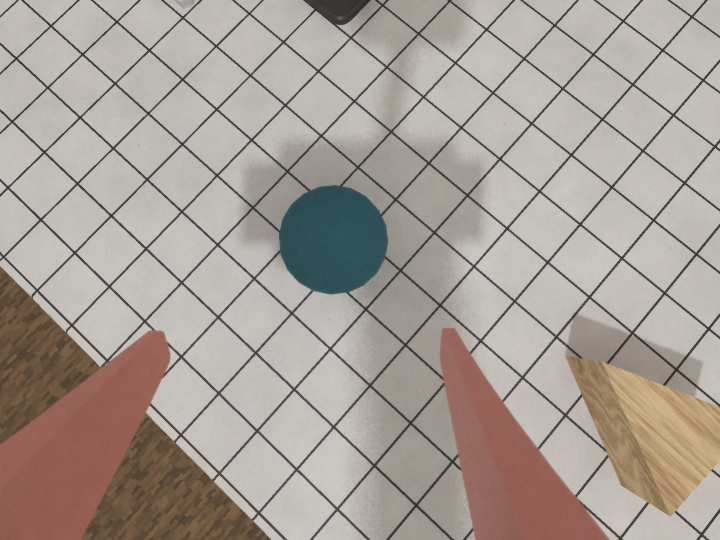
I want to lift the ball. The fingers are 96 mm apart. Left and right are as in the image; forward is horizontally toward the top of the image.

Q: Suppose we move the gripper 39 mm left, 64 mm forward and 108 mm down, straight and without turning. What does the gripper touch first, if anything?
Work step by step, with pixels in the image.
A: Path of the gripper's tip: (303, 342) to (270, 233)
Height above the table: 125 mm to 17 mm
After 88 mm, a finger hits the ball at (366, 261).
Answer: The ball

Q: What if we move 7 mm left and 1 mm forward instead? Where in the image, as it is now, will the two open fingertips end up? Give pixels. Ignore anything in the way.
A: (147, 340) and (420, 338)

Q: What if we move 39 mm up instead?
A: (94, 350) and (467, 347)

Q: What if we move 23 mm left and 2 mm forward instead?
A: (102, 338) and (373, 336)
